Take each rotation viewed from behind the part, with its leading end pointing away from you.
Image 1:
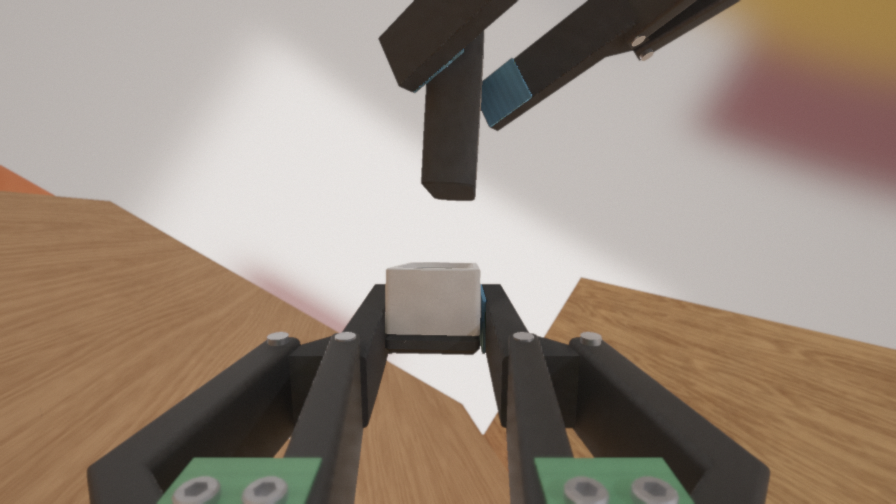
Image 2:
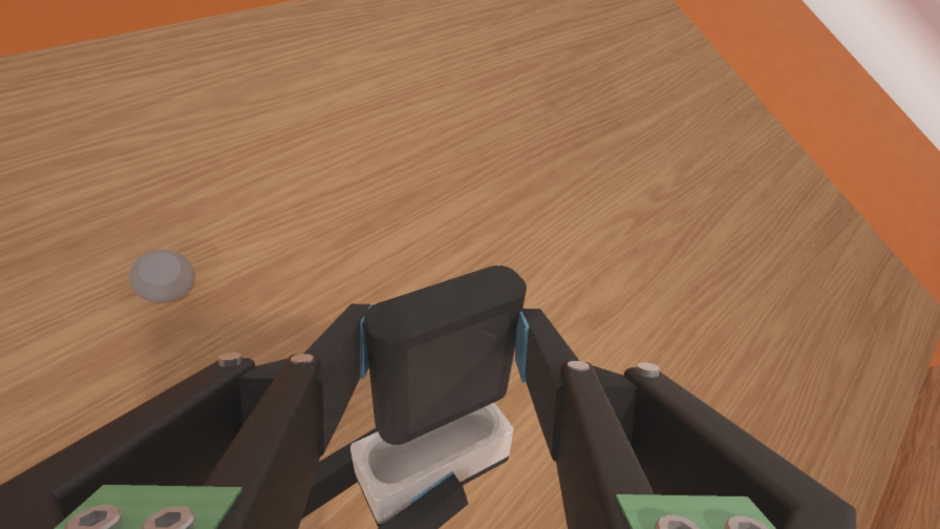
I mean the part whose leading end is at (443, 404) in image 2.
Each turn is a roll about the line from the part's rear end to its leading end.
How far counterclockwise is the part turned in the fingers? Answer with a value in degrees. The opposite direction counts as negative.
29.5
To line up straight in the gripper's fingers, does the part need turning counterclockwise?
no
